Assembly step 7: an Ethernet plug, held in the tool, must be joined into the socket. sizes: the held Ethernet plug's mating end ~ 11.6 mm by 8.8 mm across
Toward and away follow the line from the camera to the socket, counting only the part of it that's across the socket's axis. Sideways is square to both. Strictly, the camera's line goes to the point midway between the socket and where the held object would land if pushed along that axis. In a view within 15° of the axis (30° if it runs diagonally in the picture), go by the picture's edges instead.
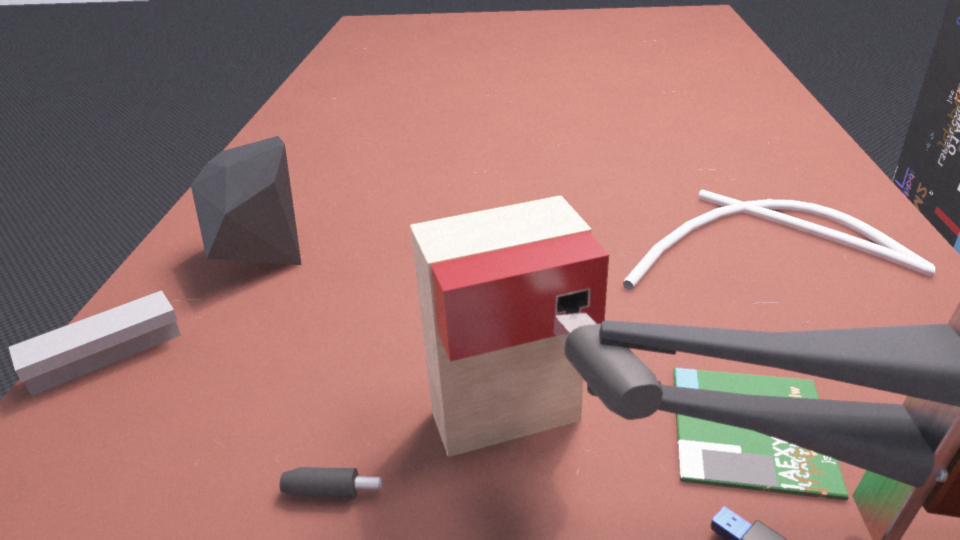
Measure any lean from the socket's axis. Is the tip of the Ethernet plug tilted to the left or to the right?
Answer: The tip is tilted to the left.
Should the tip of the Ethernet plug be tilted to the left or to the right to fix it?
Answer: The tip should be tilted to the right.
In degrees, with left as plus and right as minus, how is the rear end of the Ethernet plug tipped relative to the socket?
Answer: -4°
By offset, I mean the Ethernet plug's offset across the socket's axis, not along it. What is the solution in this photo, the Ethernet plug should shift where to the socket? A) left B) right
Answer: B
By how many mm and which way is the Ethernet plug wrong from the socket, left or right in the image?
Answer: 5.4 mm left
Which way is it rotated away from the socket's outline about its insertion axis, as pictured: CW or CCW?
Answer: CW
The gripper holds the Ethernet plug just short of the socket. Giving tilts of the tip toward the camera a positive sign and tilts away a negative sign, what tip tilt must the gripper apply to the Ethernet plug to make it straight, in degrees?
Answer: +8°
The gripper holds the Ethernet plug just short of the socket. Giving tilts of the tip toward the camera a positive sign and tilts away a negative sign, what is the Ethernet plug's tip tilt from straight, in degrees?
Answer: -8°
